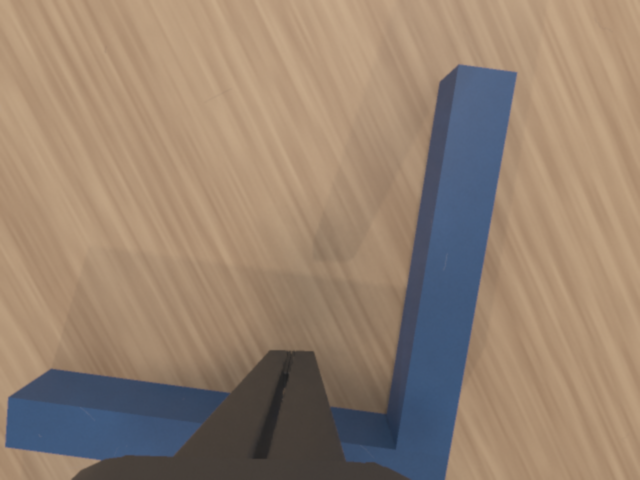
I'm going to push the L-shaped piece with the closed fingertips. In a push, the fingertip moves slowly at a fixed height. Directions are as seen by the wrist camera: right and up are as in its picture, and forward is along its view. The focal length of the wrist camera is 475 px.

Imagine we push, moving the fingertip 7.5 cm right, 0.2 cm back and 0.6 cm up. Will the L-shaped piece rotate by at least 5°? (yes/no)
no

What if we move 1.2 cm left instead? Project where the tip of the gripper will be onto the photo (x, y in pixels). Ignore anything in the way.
(254, 357)

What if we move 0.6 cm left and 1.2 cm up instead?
(271, 318)

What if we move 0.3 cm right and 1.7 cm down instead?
(300, 410)

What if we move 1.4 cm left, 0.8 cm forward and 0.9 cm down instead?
(250, 377)
